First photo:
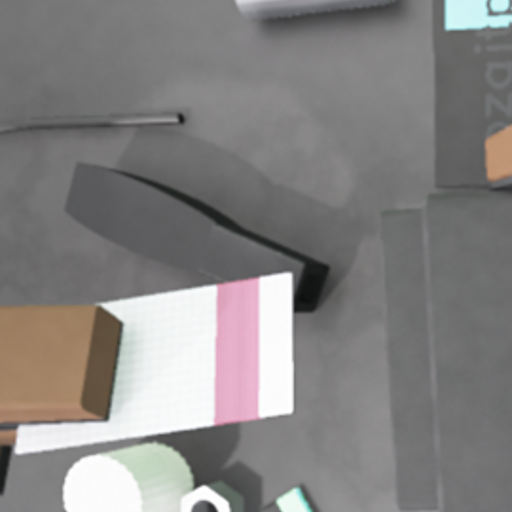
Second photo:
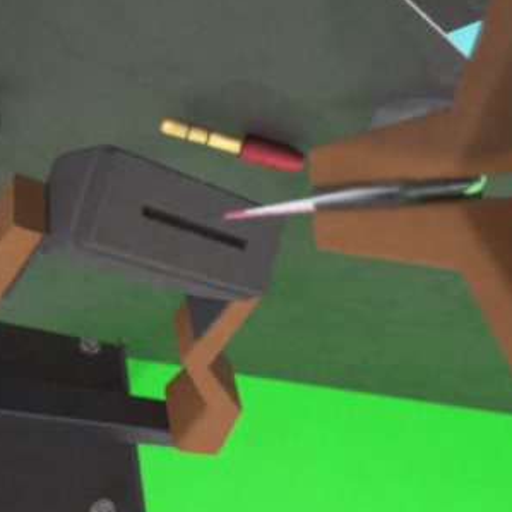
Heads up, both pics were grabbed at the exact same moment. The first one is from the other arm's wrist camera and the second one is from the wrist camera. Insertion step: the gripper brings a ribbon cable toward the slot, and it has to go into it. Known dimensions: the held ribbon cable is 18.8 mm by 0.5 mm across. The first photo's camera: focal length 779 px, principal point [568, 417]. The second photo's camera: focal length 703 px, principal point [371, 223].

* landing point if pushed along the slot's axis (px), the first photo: [407, 336]
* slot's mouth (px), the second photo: [198, 228]
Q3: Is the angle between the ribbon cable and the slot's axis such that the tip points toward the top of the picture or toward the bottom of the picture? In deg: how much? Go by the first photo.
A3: 6 degrees up
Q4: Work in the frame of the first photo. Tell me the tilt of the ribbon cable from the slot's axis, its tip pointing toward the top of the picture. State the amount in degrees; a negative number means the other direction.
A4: 6
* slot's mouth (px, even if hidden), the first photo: [403, 362]
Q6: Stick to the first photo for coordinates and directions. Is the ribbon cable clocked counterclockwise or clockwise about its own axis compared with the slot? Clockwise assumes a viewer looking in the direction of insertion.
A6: counterclockwise
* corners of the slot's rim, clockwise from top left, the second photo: [145, 203], [249, 239], [246, 250], [142, 214]
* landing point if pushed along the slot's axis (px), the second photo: [219, 215]
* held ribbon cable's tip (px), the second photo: [268, 213]
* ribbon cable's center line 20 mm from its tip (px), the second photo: [343, 200]
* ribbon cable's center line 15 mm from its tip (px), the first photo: [177, 358]
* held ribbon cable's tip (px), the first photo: [292, 341]
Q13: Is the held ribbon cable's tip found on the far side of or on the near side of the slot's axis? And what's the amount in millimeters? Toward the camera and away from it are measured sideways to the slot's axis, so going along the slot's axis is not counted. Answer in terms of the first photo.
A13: 3.3 mm to the far side
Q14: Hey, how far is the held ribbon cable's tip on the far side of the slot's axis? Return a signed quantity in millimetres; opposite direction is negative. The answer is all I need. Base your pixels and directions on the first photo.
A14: 3.3
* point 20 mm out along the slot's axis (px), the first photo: [239, 369]
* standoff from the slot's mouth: 14.5 mm
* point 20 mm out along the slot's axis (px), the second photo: [267, 226]
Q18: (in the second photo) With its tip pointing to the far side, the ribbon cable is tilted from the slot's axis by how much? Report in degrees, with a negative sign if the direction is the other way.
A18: 5
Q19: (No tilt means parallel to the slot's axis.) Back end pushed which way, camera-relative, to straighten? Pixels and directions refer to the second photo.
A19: Away from the camera.
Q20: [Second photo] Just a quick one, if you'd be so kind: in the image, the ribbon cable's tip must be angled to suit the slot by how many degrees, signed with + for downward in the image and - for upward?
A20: -3°
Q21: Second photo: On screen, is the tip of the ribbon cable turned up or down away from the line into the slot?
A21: down
